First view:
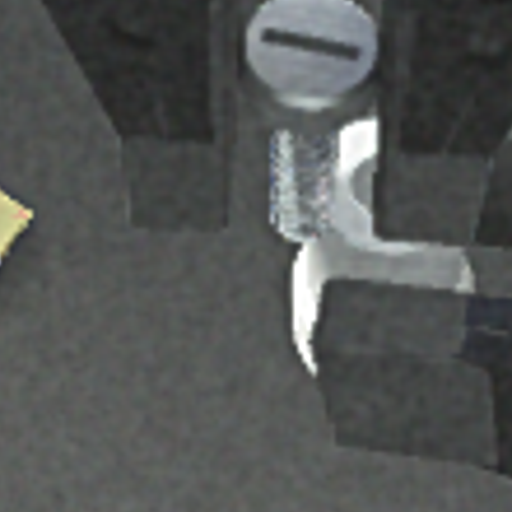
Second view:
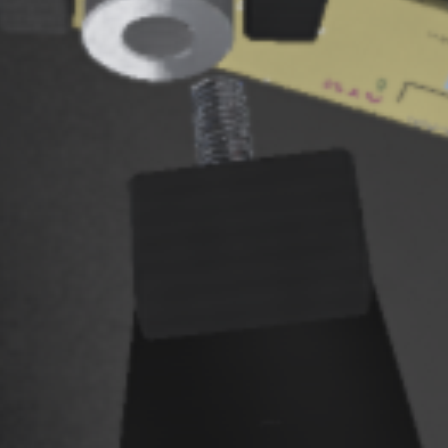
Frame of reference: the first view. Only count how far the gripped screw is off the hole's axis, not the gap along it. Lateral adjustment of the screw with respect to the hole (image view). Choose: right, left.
Right
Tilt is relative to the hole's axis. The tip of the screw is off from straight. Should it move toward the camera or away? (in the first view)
toward
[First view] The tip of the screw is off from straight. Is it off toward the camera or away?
away
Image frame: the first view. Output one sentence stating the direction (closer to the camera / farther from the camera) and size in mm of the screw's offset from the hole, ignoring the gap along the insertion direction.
The screw is 5.3 mm closer to the camera.
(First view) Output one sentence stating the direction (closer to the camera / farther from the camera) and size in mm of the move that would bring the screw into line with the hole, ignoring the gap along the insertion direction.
Move it 5.3 mm farther from the camera.
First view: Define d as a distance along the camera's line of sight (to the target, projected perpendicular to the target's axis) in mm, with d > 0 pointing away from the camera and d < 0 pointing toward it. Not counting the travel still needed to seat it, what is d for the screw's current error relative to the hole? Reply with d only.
-5.3
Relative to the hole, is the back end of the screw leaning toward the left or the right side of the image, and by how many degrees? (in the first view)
Toward the right side, 2 degrees
